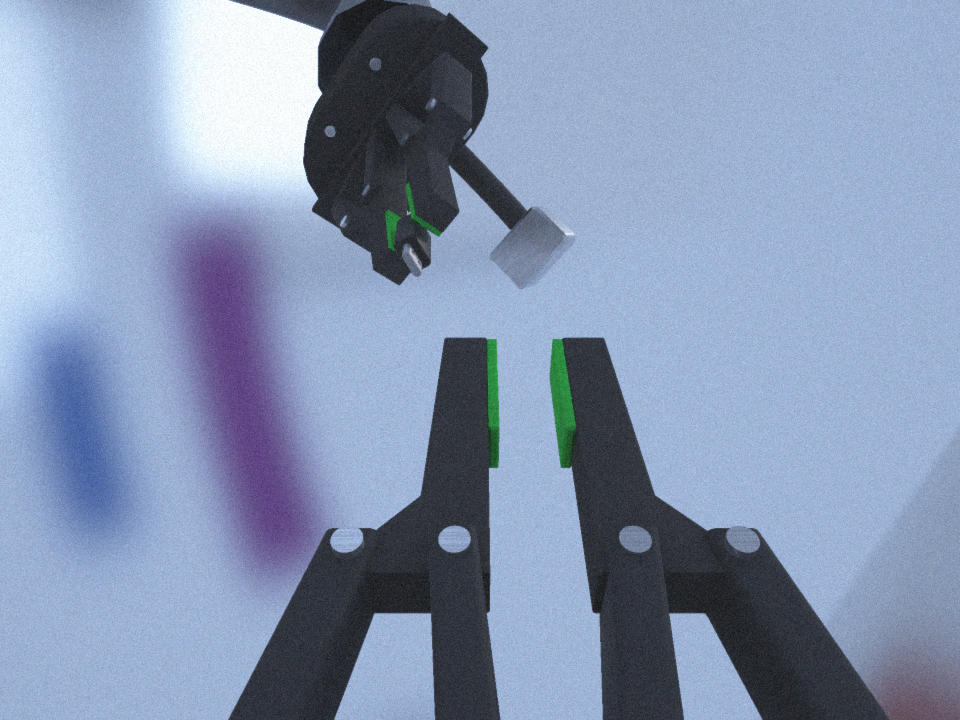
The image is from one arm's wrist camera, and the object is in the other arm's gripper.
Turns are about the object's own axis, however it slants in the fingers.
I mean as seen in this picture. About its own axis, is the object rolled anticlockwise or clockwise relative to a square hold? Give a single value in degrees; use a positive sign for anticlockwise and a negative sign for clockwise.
-23

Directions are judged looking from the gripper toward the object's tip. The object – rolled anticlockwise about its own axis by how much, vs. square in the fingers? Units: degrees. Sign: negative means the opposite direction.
23

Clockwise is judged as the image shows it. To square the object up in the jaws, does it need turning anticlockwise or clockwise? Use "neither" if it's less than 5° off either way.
Anticlockwise
